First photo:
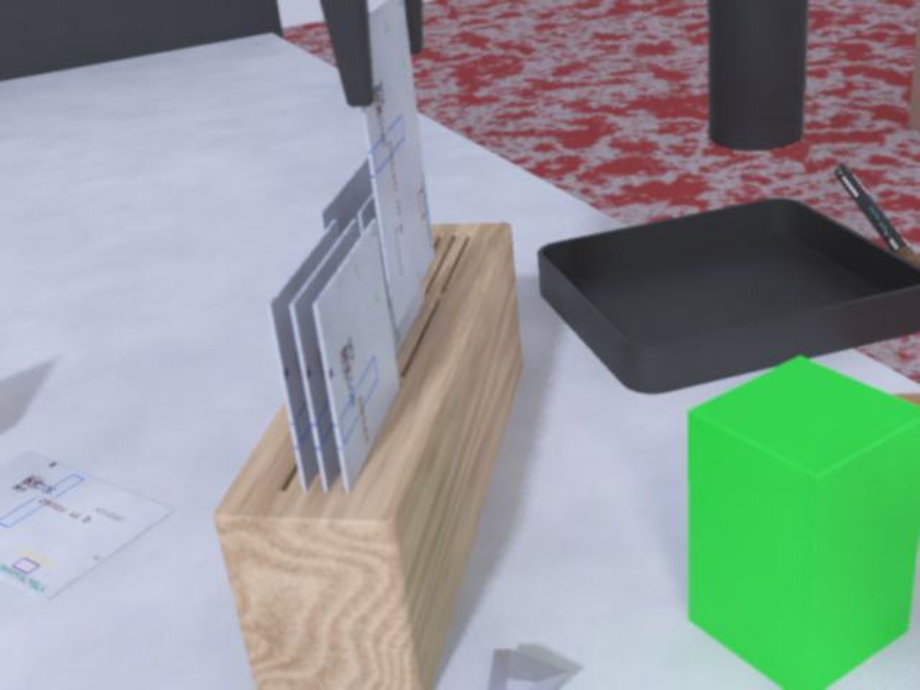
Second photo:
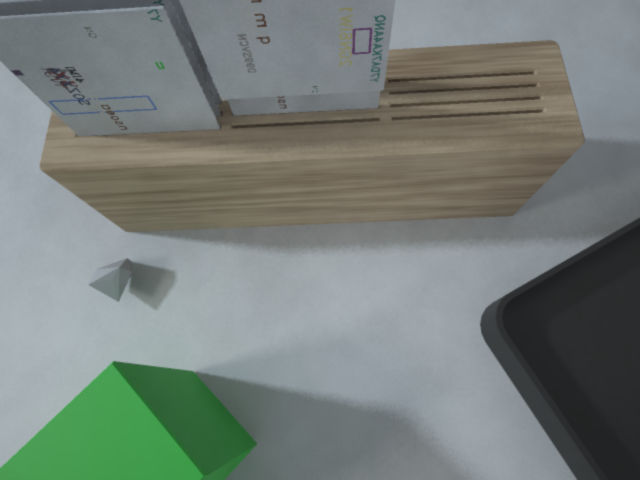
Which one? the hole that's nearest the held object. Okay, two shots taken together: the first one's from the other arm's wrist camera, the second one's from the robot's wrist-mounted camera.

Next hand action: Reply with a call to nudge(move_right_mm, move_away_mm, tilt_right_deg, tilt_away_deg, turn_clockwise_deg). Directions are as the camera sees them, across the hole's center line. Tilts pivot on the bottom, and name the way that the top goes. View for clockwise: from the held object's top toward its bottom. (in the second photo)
nudge(-0.1, 0.0, 0, 0, 0)
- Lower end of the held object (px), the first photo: [415, 290]
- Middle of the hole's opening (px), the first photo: [421, 334]
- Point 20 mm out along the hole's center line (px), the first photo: [413, 277]
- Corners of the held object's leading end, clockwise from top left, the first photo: [431, 258], [433, 258], [397, 328], [394, 328]
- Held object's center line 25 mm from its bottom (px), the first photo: [405, 215]
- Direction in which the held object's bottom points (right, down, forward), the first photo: [0.10, 0.89, 0.45]
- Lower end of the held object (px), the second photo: [301, 94]
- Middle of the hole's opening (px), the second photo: [305, 122]
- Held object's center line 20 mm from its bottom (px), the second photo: [295, 48]
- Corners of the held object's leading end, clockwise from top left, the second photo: [225, 97], [379, 89], [379, 91], [225, 99]
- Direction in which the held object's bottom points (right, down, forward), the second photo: [0.05, 0.34, 0.94]
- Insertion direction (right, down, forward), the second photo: [0.05, 0.34, 0.94]
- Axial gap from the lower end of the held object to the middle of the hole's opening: 15.3 mm
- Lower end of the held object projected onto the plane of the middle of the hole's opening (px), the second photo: [305, 122]
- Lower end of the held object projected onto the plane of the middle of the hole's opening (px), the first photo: [421, 334]
